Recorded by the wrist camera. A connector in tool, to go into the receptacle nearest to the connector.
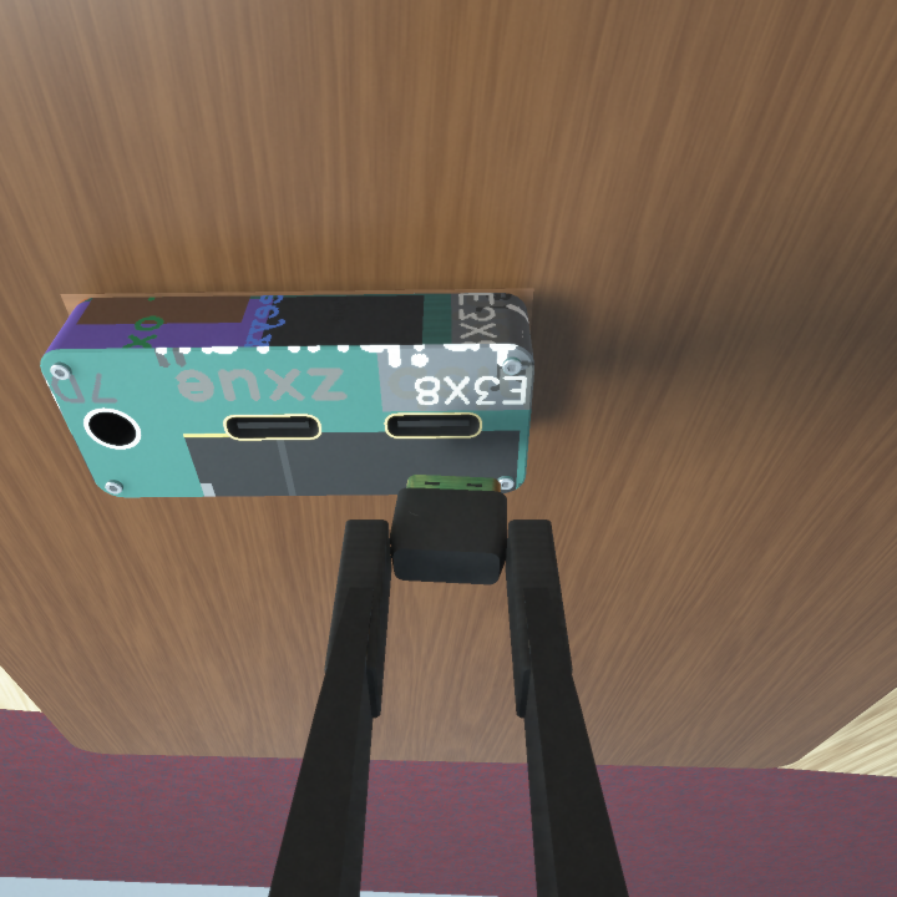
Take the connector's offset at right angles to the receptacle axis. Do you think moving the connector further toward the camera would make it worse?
No
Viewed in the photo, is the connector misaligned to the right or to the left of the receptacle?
Right
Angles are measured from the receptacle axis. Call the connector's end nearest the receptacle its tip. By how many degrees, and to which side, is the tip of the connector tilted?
4° to the right
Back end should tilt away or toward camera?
away
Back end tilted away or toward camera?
toward
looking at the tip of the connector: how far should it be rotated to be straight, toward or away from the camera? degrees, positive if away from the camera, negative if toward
-8°
